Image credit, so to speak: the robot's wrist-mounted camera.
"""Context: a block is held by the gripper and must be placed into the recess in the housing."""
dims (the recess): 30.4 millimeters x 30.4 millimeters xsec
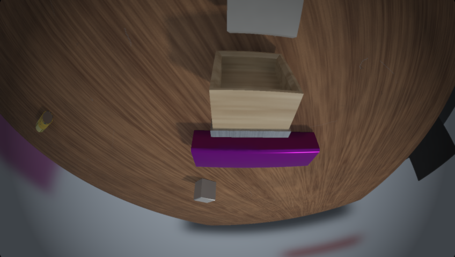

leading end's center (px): [257, 26]
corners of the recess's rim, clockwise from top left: [221, 52], [277, 55], [293, 87], [218, 84]
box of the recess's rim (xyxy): [218, 52, 293, 87]
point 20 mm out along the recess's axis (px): [257, 25]
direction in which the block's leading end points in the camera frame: [-0.01, 0.63, 0.77]
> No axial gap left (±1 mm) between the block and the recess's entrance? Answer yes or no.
no
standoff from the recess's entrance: 19.5 mm
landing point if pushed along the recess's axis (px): [253, 65]
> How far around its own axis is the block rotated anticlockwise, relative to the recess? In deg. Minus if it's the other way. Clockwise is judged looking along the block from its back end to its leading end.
1
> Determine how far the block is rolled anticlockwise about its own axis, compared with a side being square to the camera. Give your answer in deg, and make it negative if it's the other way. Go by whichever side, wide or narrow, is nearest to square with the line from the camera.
10
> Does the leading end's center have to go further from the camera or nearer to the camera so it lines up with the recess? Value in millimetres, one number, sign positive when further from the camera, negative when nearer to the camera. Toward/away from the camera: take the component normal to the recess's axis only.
-0.9
